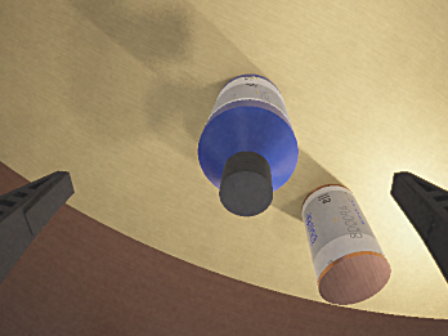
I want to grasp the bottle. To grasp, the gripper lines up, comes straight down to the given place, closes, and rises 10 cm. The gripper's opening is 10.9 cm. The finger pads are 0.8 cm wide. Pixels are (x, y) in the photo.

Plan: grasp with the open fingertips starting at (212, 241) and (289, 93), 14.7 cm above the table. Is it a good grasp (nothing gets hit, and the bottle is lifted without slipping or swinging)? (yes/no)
yes
